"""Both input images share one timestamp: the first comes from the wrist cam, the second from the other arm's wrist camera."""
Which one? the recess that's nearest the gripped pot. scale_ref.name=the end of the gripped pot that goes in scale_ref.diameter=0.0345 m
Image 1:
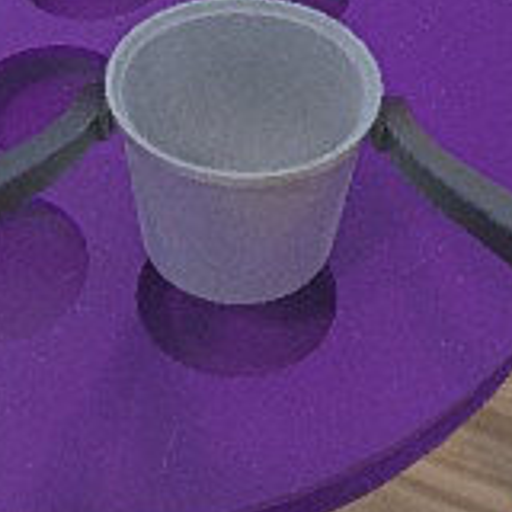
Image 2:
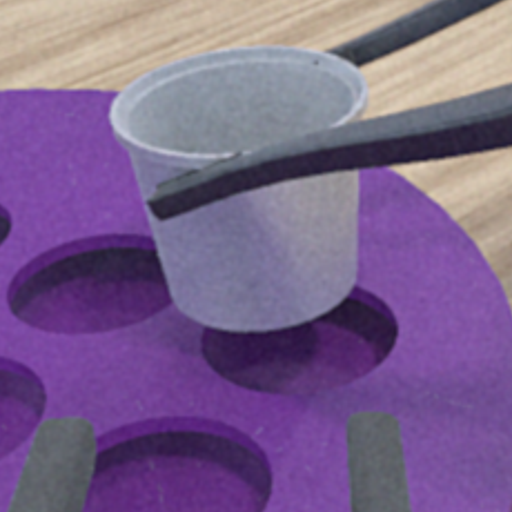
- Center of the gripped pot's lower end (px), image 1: x=237, y=227
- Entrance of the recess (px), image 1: x=237, y=292
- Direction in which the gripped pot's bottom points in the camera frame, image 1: [0.00, 0.74, 0.67]
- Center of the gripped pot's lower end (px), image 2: x=263, y=277
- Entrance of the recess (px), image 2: x=299, y=333
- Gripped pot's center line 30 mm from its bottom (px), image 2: x=243, y=128
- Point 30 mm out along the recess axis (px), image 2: x=285, y=193
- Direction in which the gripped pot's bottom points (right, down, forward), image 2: [0.08, 0.79, 0.60]
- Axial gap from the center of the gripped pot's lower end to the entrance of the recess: 11.6 mm
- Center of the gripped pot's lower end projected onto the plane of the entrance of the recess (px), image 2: x=269, y=328
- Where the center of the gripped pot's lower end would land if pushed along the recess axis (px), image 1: x=236, y=266

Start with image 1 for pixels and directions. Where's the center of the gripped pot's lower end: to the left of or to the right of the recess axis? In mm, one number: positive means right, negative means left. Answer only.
-0.4

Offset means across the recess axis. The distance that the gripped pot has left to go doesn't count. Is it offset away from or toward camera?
Away

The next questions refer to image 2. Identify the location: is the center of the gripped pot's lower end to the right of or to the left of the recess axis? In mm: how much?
Left, 5.5 mm

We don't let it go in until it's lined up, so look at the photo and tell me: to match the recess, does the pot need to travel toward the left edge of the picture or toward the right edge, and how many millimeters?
Toward the right edge, 5.5 mm
